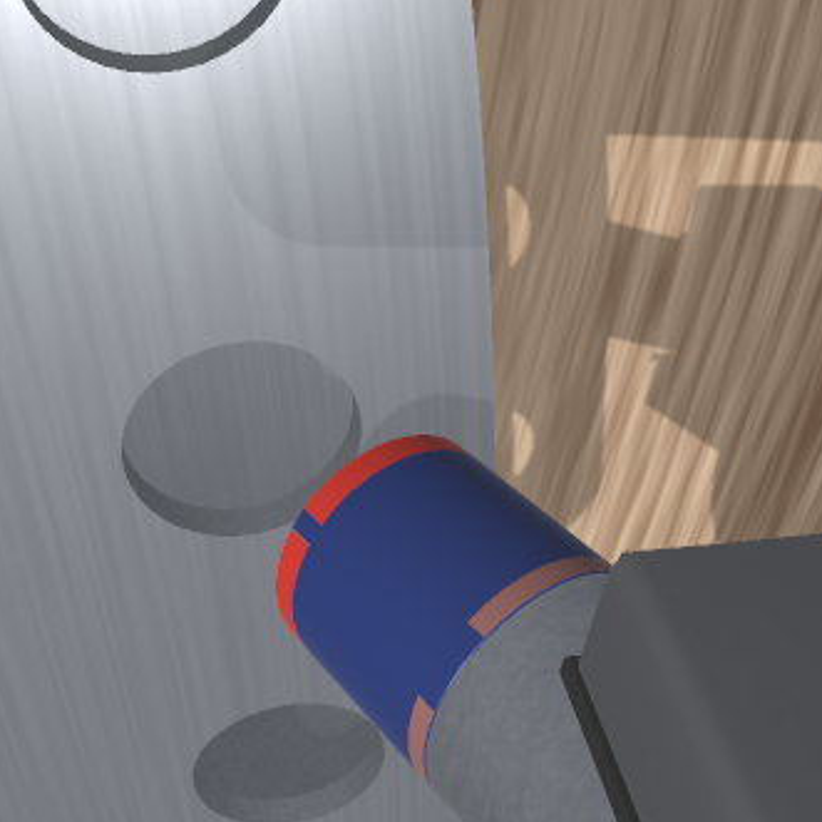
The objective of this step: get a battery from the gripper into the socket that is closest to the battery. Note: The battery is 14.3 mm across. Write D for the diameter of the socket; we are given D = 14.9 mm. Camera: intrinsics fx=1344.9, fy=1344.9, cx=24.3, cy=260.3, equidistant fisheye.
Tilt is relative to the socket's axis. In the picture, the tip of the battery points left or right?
left
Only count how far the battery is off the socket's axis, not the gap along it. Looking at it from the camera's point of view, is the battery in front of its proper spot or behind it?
behind
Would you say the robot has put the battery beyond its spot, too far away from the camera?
Yes
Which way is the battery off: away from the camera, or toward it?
away
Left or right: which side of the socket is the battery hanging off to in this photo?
right
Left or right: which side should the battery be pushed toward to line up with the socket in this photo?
left
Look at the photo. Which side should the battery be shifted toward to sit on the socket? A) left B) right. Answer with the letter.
A
